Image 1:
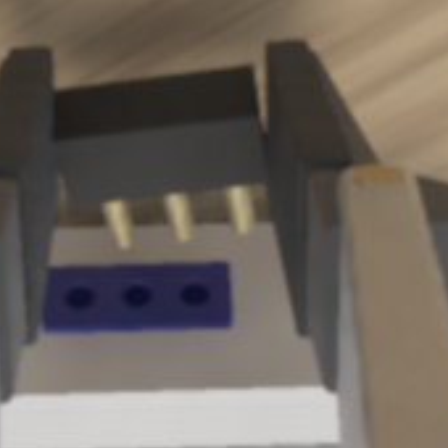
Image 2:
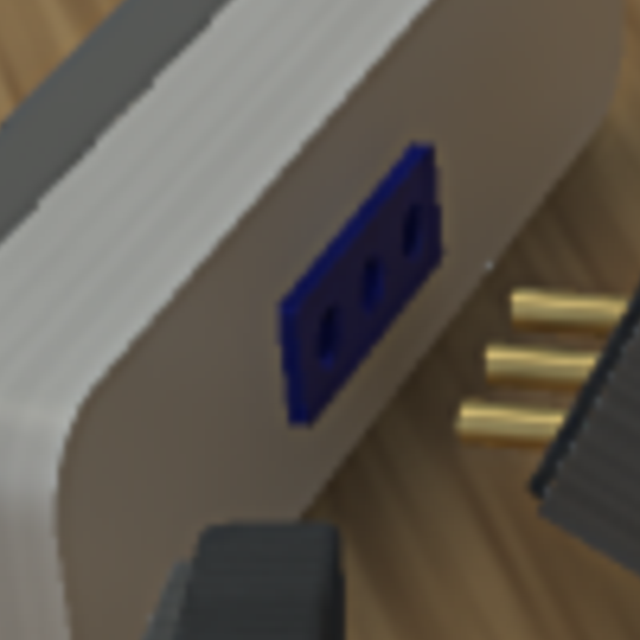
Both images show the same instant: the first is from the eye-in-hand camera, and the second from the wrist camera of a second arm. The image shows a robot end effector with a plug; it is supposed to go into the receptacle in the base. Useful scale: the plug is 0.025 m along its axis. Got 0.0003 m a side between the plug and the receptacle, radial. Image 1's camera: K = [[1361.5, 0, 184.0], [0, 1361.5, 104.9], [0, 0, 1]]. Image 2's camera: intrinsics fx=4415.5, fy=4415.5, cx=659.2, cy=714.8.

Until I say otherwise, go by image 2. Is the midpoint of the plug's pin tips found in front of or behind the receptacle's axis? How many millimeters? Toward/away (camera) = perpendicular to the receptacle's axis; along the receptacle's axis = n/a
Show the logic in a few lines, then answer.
Image 2: leading end at [490, 364], receptacle at [373, 283]
Image 1: leading end at [183, 231], receptacle at [137, 293]
Let g be the gap along the axis, d the offset away from image 2's camera, and s the offset downward in image 2
s ≈ 4.6 mm
In image 2 it looks 9.3 mm out along the axis: 0.93 g + 0.37 d = 9.3
In image 1 it looks 6.6 mm across the axis (right is positive): -0.82 d + 0.57 s = 6.6
Solving: g = 11.9 mm, d = -4.9 mm
Answer: in front, 4.9 mm

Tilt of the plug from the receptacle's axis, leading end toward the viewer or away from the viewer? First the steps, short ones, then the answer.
If it were straight, the plug would be seen about 70° from end-on
It's seen about 77° from end-on
Its back end leans 77 - 70 = 7° away from the viewer, so its leading end points toward the viewer
Answer: toward
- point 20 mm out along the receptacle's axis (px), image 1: [132, 201]
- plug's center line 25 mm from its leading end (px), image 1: [152, 101]
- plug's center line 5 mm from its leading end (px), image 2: [556, 370]
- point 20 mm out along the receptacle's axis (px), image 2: [622, 321]
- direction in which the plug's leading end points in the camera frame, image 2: [-0.98, -0.10, 0.18]
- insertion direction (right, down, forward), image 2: [-0.94, -0.17, 0.30]
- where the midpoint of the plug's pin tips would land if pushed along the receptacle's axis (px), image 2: [339, 340]
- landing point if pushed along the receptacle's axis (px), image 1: [183, 285]
